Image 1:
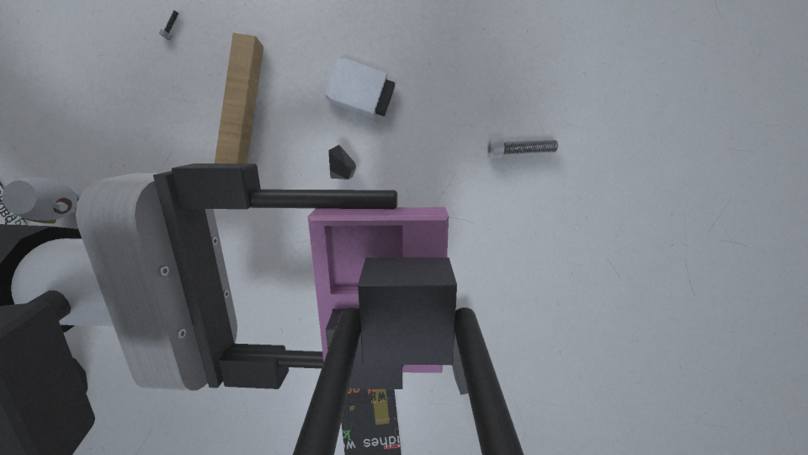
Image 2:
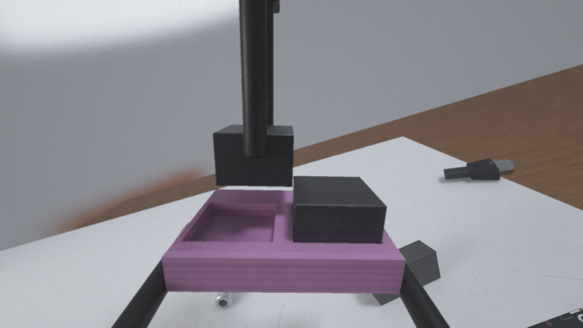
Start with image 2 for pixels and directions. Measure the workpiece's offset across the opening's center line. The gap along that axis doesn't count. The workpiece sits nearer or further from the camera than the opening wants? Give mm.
Further, 17 mm.

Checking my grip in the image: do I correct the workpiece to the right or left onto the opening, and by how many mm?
Left, 11 mm
